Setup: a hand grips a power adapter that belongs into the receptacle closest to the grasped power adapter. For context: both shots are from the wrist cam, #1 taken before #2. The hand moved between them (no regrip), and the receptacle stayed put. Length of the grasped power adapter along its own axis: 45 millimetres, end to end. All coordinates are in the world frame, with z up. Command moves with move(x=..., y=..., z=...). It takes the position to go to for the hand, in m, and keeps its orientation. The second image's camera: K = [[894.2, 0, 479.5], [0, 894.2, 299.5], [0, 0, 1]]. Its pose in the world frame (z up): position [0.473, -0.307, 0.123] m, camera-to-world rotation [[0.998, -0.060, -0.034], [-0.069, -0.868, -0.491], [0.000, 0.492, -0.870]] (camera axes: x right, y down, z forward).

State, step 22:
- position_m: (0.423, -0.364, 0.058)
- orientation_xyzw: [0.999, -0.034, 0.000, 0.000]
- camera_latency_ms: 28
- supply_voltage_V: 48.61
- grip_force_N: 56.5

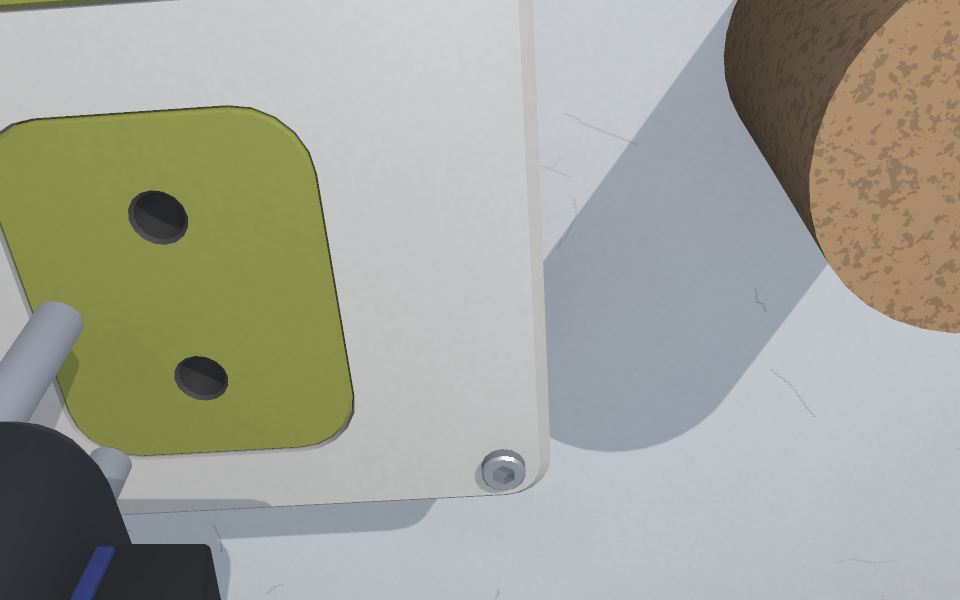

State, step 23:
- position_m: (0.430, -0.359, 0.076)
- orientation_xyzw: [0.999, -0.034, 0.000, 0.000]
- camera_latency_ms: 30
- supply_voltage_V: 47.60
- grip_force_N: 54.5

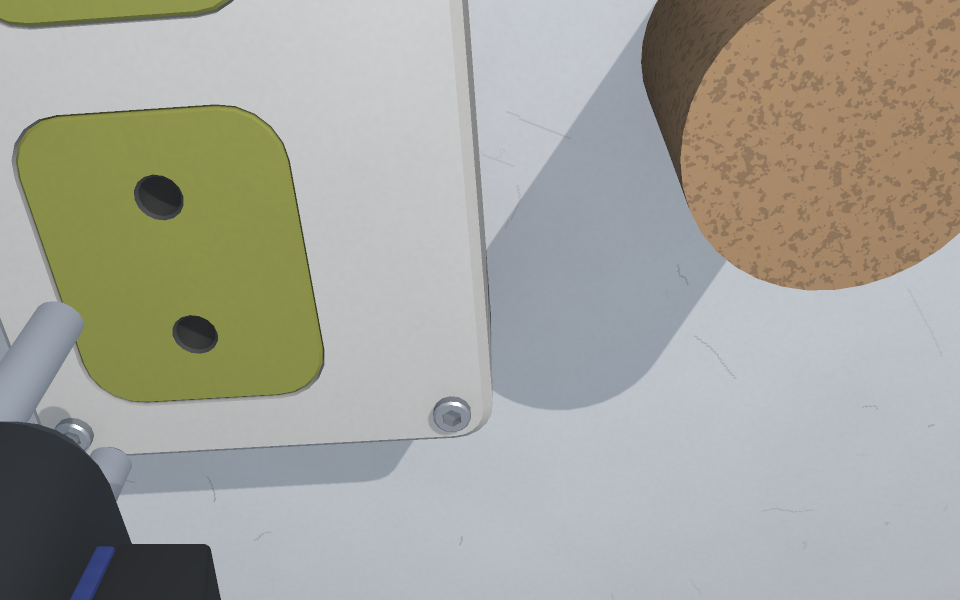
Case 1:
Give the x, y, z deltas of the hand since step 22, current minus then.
(0.007, 0.005, 0.018)
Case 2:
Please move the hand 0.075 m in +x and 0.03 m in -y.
move(x=0.505, y=-0.389, z=0.076)
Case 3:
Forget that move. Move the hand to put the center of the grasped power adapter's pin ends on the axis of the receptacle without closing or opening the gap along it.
move(x=0.432, y=-0.358, z=0.076)
